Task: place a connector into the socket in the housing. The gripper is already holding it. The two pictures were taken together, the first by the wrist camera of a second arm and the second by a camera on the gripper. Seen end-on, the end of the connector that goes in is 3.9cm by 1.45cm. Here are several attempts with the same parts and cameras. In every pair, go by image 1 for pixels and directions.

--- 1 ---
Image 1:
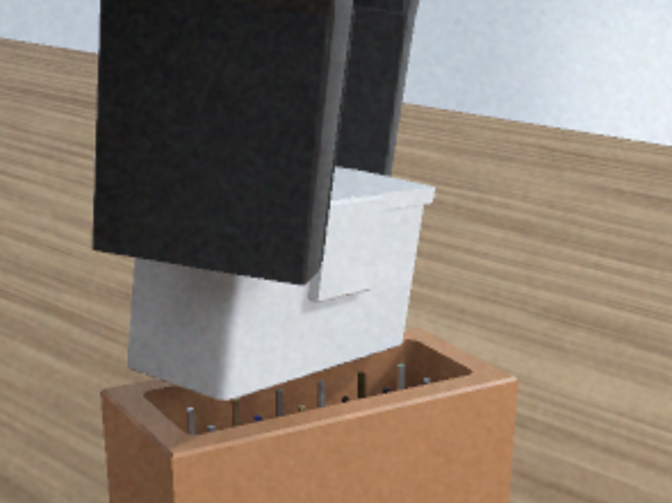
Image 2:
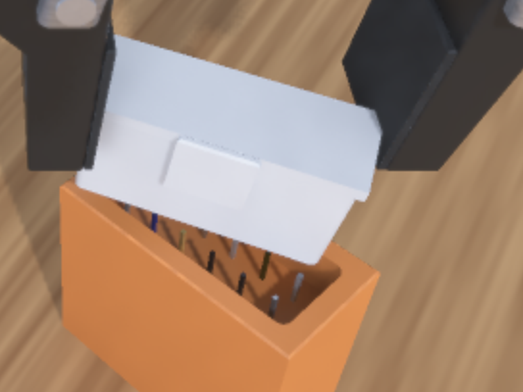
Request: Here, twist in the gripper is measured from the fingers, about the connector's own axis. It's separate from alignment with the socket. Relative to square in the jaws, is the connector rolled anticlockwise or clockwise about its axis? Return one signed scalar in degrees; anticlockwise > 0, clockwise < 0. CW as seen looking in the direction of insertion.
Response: -23
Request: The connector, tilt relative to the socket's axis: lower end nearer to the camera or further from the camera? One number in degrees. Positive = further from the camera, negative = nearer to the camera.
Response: -4
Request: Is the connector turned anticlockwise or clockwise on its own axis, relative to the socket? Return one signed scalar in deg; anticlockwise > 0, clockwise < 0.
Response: 27
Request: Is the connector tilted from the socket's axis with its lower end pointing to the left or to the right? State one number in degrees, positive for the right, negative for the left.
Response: -7
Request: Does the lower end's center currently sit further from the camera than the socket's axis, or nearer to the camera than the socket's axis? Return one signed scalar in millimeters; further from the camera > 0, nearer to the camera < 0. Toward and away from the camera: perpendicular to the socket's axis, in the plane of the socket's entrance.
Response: 0.0
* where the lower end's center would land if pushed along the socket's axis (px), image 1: (275, 383)

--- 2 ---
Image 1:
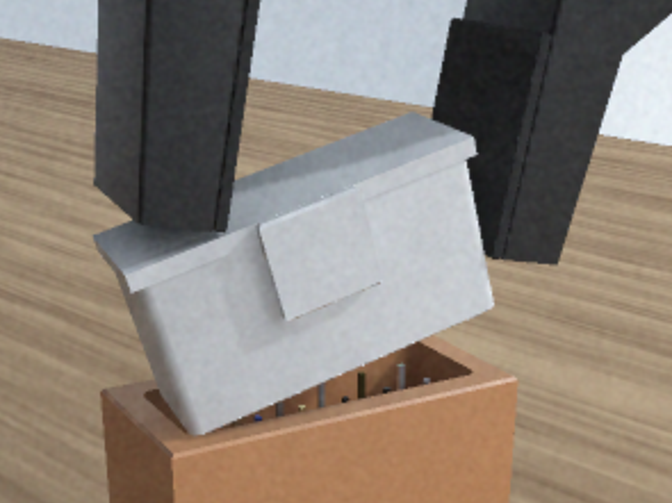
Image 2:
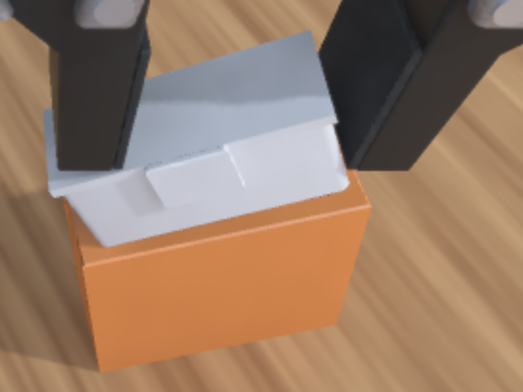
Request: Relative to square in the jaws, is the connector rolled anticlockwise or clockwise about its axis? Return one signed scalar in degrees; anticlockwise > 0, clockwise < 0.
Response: 1
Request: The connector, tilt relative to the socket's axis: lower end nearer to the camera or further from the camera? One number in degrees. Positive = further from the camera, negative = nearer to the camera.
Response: 7
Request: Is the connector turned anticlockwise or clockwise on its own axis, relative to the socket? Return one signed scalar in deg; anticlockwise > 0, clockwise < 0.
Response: -7
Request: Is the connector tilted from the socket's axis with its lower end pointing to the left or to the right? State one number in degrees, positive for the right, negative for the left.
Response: 14
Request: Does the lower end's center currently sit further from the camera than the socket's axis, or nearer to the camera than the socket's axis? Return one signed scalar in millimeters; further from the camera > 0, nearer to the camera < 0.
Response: -3.5
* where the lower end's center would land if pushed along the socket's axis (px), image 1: (326, 393)
